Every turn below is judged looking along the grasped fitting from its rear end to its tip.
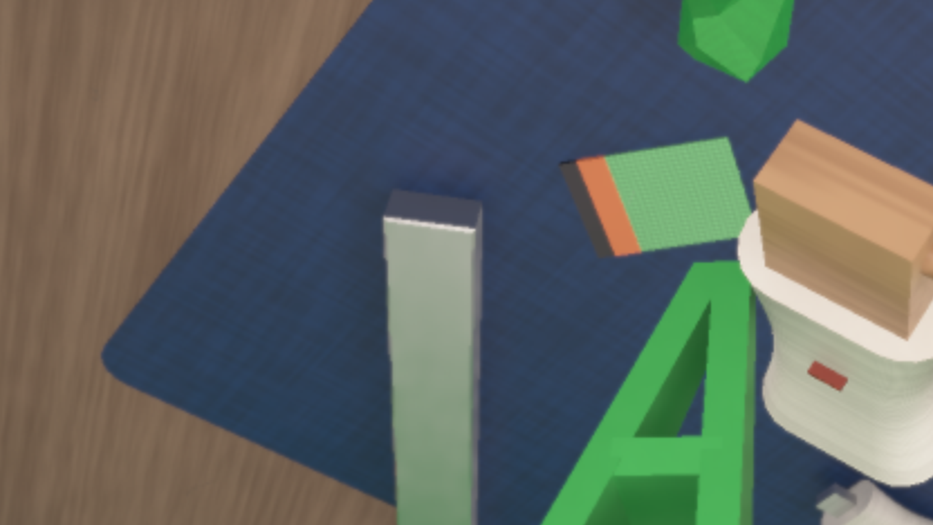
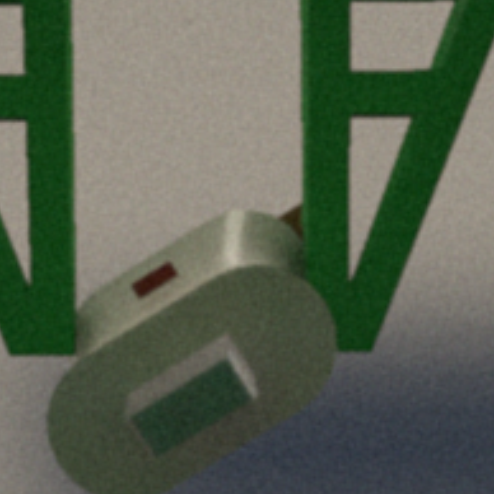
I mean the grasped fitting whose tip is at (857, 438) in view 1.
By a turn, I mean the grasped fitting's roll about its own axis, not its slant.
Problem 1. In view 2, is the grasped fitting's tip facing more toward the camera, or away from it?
Toward
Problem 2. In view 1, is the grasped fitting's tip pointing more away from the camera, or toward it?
Away
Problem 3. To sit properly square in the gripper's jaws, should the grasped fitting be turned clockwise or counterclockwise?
Counterclockwise
